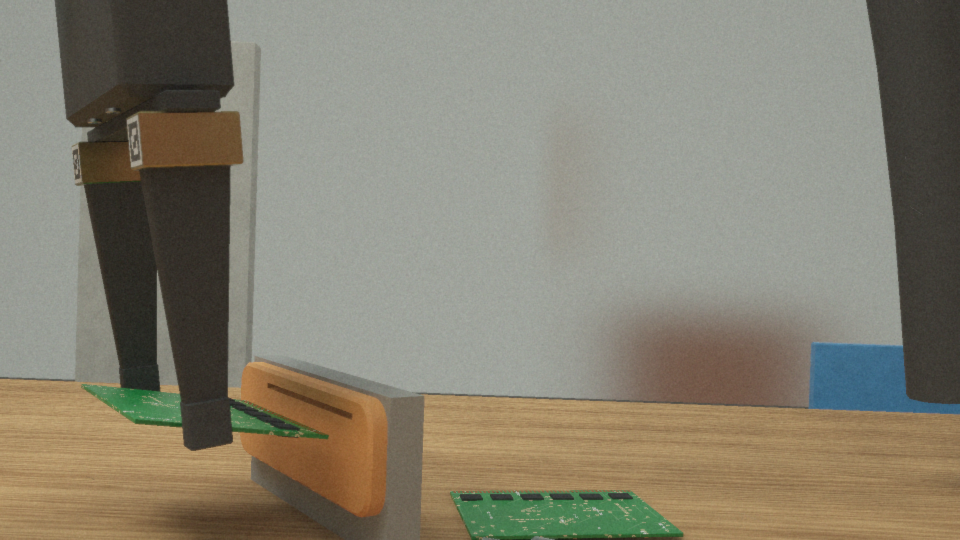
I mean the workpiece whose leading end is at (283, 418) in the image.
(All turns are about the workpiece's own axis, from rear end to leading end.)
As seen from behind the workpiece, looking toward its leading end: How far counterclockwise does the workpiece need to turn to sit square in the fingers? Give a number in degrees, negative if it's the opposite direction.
0
